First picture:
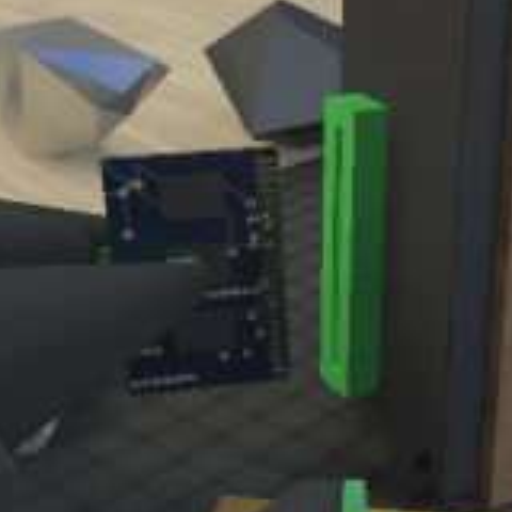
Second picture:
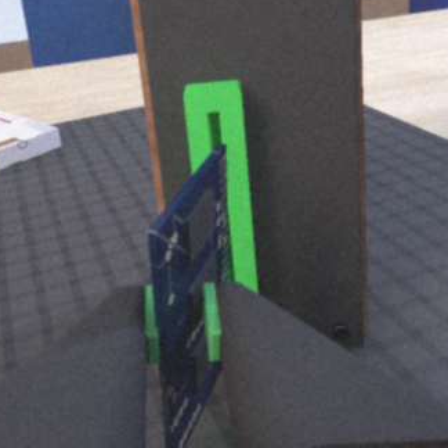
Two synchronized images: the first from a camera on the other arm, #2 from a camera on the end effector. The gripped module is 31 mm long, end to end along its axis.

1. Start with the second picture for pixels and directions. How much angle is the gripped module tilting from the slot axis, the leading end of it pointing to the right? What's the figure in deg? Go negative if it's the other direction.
20
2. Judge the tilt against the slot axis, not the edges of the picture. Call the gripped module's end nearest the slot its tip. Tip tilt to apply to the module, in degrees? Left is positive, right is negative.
+20°
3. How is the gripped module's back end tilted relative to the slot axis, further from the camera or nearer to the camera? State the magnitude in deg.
Further, 5°
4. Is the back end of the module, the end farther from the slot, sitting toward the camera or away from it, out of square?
Away from it
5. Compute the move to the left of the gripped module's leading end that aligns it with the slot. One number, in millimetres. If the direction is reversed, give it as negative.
0.1
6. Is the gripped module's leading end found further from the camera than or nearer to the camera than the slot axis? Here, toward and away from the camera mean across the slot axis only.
Further
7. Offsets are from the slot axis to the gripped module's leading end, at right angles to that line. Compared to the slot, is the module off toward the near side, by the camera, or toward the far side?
Toward the far side, 1.2 mm.
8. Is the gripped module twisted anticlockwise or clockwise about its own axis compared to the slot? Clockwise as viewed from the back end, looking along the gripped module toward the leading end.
Clockwise
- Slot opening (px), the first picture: x=336, y=251
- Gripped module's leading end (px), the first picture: x=283, y=267
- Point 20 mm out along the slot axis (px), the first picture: x=239, y=269
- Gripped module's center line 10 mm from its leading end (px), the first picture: x=230, y=272
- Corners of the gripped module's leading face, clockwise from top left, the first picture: x=276, y=148, x=277, y=151, x=290, y=376, x=289, y=372
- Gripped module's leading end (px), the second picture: x=225, y=253
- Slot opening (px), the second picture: x=224, y=222
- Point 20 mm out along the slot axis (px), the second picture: x=225, y=273
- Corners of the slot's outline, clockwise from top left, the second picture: x=208, y=113, x=219, y=112, x=239, y=320, x=229, y=320
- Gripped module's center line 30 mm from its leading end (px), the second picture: x=163, y=357
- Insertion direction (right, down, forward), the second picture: [0.08, -0.32, 0.95]
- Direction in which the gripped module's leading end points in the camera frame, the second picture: [0.41, -0.38, 0.83]
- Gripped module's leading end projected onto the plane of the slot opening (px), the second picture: x=225, y=227
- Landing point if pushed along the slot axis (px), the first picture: x=336, y=257
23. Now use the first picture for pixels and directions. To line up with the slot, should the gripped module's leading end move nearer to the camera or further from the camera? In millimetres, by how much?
Nearer, 0.5 mm
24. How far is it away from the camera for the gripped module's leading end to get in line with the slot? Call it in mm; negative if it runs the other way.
-0.5
